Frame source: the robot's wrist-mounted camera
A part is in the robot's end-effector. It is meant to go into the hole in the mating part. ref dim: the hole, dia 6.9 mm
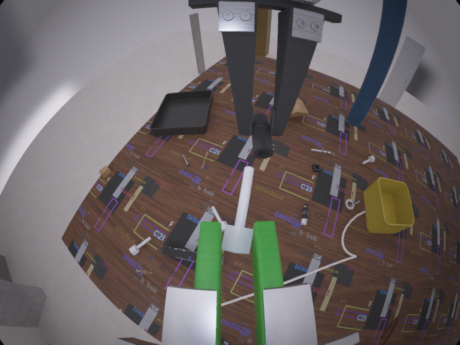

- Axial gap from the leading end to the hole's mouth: 8.5 mm

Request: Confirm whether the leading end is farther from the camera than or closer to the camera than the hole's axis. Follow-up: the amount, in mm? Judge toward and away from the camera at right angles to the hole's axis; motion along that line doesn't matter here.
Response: 1.3 mm farther
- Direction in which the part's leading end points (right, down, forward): [0.18, -0.94, 0.30]

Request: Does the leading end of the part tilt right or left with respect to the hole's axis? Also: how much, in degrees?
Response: 12 degrees right

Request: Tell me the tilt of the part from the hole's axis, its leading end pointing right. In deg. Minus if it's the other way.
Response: 12
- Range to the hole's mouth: 11.4 cm

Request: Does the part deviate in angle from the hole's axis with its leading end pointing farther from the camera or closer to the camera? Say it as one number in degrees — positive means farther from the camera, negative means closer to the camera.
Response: -7

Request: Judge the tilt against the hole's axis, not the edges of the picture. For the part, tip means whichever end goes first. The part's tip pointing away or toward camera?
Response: toward
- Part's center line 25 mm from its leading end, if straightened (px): (251, 206)

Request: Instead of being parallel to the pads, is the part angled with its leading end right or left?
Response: Right
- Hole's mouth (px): (263, 153)
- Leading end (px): (249, 167)
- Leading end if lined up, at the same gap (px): (264, 165)
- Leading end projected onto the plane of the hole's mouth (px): (248, 155)
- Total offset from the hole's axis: 9.7 mm
